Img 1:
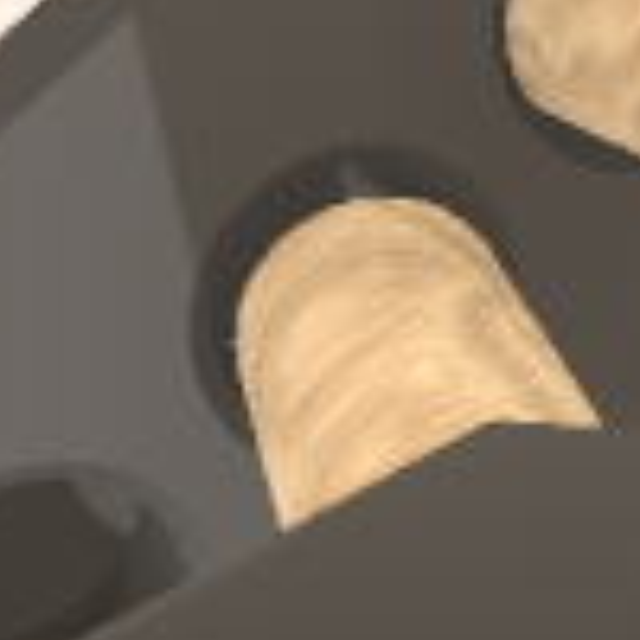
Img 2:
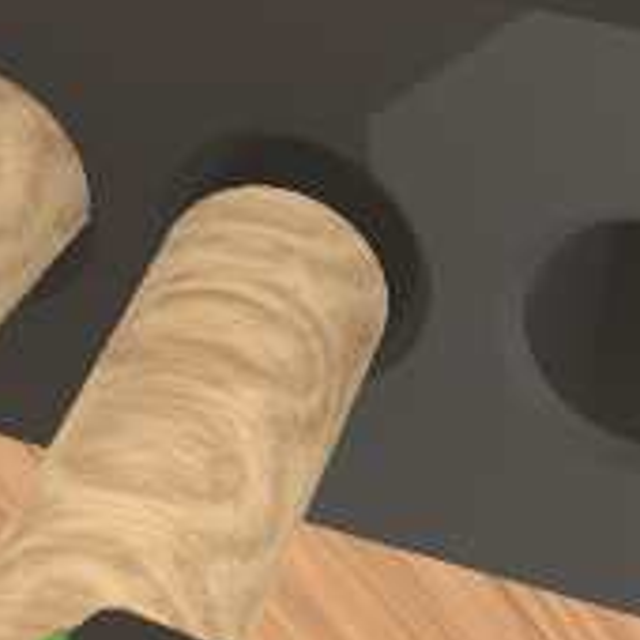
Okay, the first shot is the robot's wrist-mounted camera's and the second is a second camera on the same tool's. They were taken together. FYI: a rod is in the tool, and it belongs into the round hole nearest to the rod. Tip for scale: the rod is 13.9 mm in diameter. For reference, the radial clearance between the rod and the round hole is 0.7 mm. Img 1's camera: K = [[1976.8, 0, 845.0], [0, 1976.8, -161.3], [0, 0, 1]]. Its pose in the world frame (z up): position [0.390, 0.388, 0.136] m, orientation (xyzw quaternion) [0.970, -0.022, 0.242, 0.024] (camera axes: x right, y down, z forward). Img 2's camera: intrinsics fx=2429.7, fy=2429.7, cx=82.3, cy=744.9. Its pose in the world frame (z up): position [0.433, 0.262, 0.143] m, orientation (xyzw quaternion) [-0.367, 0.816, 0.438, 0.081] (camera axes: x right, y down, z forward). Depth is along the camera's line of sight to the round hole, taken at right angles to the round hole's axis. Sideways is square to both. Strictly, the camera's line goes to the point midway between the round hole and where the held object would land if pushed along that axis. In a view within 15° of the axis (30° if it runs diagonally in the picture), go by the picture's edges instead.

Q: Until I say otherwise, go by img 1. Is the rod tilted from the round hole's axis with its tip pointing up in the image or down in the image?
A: Up
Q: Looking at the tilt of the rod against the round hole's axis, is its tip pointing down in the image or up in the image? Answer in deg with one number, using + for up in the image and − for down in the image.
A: 7
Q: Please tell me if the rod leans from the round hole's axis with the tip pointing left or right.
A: Right
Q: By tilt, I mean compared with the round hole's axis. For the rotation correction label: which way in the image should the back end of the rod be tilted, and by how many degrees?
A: Right, 5°
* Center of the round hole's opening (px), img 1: [360, 308]
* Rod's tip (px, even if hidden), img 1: [370, 319]
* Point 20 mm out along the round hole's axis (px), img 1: [474, 418]
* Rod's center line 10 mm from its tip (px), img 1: [405, 397]
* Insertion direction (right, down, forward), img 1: [-0.47, -0.04, 0.88]
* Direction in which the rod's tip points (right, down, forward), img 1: [-0.39, -0.15, 0.91]
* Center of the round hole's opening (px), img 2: [291, 262]
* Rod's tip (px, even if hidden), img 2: [276, 282]
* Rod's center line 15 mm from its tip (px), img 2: [203, 431]
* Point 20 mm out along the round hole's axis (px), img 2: [144, 458]
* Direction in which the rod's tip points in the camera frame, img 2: [0.32, -0.67, 0.67]
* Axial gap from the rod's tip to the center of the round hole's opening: 2.2 mm
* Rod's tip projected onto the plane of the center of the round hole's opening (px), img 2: [291, 262]
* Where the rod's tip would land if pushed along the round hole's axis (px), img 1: [360, 308]
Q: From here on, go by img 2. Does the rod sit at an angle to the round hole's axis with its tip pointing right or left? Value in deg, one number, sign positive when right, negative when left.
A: -6
